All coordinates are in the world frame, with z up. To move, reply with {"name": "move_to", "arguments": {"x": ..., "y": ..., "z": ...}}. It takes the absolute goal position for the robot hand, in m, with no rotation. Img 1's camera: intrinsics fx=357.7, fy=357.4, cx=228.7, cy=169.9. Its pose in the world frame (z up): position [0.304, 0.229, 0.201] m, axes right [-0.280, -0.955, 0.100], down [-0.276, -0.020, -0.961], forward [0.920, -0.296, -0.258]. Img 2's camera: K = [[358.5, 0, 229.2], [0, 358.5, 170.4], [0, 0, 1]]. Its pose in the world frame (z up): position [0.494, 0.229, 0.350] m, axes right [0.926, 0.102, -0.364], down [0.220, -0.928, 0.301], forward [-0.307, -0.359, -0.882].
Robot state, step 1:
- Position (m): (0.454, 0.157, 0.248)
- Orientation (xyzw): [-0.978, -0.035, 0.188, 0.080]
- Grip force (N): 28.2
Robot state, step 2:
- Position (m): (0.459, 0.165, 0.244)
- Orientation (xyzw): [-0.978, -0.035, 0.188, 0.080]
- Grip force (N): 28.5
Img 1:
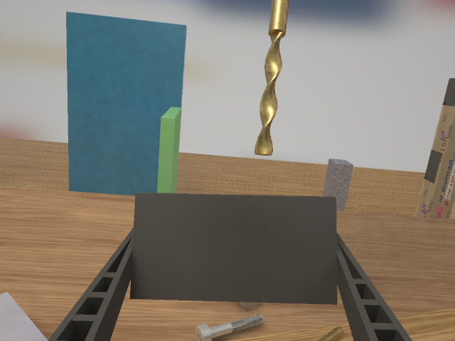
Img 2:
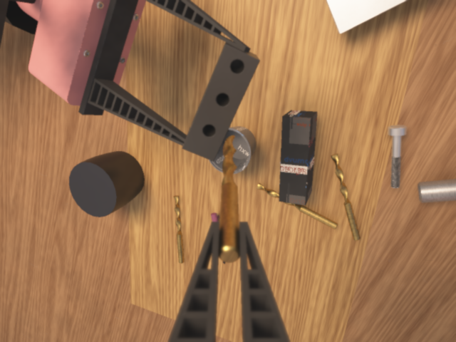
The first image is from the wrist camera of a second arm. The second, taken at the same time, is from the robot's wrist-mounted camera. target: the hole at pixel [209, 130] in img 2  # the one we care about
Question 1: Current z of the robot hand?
0.244 m
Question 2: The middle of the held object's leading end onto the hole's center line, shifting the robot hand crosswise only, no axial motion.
{"name": "move_to", "arguments": {"x": 0.448, "y": 0.164, "z": 0.248}}
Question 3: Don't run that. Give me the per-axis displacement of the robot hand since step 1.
(0.005, 0.008, -0.004)
